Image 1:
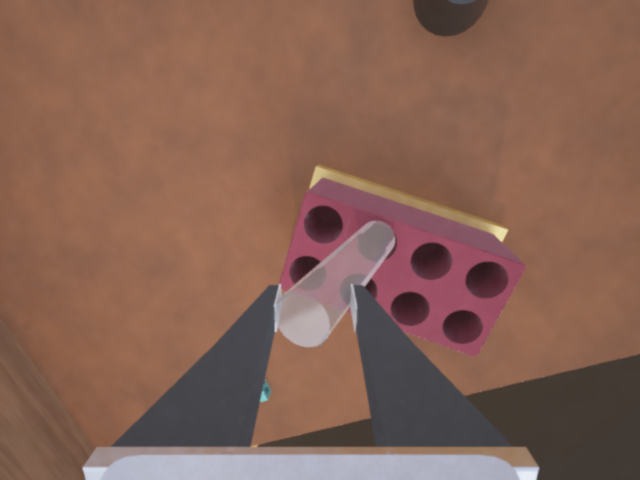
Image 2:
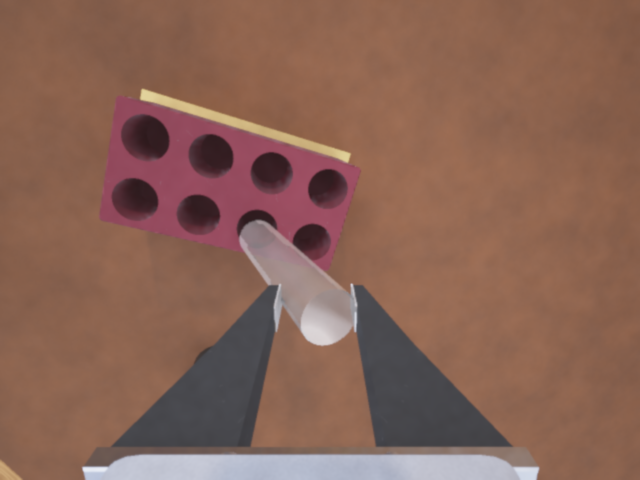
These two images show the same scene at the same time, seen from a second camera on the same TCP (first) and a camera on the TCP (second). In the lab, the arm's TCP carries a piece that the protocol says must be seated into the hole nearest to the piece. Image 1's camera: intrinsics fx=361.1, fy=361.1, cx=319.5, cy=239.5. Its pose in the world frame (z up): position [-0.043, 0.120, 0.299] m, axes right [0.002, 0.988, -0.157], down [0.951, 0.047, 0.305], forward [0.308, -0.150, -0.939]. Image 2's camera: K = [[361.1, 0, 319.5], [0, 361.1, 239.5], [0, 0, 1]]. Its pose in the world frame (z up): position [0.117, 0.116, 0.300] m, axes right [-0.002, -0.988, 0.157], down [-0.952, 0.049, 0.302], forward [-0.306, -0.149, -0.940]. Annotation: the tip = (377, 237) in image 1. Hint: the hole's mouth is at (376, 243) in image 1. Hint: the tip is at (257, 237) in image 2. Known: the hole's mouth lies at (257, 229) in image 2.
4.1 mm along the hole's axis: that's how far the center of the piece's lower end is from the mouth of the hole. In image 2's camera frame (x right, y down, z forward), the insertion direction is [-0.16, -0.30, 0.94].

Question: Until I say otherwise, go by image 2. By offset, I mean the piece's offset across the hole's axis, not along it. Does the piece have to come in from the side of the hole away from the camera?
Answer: Yes

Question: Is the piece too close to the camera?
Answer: No.

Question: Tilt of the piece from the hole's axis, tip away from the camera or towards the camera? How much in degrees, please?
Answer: away, 1°

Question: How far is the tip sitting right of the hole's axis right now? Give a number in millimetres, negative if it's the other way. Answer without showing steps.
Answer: 0

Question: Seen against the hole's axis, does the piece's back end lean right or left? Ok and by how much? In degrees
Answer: right, 14°

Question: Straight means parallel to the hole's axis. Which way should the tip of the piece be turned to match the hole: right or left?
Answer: Right
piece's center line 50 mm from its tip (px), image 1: (356, 260)
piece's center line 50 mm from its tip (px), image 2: (277, 259)
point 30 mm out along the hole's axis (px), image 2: (257, 241)
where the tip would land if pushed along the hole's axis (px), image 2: (257, 236)
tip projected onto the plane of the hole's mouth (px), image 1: (377, 236)
